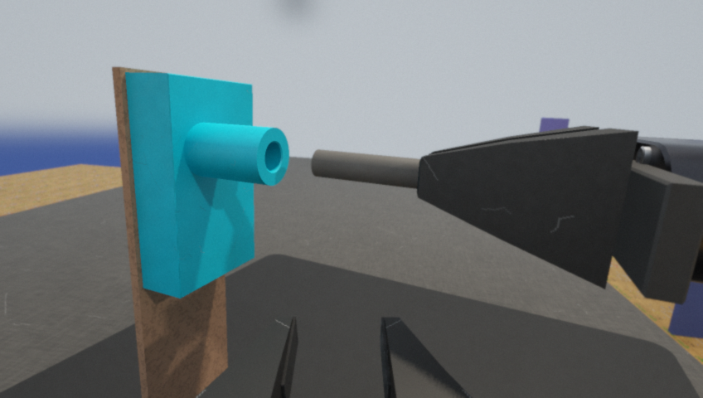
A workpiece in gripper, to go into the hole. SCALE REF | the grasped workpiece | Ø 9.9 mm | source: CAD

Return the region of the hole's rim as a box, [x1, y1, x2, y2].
[265, 142, 282, 171]
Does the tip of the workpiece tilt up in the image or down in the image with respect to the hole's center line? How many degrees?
0°
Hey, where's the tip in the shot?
(317, 162)
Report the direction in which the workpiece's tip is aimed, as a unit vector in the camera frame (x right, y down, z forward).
[-0.93, -0.13, 0.36]
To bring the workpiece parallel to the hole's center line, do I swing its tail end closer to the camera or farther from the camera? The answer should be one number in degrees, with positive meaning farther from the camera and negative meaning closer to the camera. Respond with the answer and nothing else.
0
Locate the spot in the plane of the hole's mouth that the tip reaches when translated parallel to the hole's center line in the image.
(274, 158)
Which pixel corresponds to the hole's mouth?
(274, 156)
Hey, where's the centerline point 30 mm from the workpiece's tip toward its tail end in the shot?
(398, 171)
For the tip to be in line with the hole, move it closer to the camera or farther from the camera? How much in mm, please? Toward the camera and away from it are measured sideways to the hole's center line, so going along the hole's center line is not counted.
closer, 0.2 mm
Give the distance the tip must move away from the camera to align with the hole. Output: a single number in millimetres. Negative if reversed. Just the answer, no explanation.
-0.2
